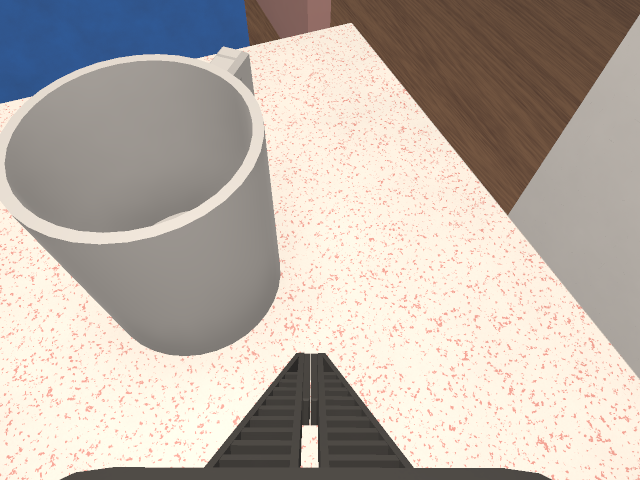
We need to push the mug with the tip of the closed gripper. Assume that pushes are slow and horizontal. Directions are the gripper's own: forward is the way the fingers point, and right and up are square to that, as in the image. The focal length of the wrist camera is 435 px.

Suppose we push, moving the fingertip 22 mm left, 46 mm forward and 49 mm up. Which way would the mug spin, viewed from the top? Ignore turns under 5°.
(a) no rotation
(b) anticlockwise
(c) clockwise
b

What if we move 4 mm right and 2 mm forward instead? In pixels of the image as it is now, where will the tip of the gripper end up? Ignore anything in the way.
(322, 362)

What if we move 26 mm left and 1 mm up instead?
(242, 361)

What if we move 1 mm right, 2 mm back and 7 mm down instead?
(314, 384)
